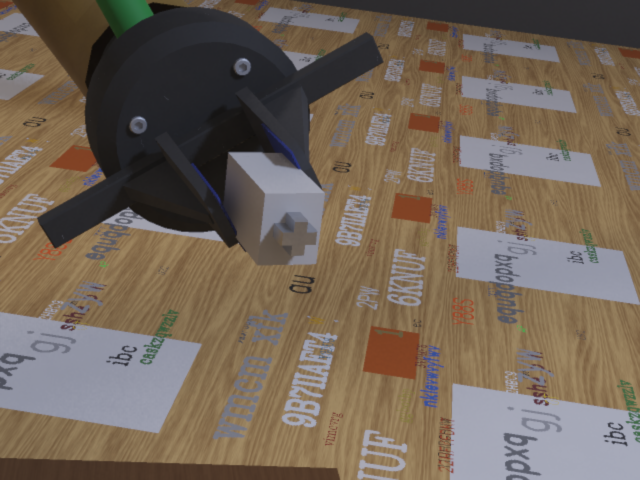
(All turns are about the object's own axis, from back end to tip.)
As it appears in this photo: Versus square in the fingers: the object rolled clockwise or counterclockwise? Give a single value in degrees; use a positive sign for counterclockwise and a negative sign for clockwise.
-32
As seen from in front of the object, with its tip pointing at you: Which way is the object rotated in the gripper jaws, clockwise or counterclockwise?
Clockwise
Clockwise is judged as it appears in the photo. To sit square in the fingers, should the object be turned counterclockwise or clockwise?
Counterclockwise
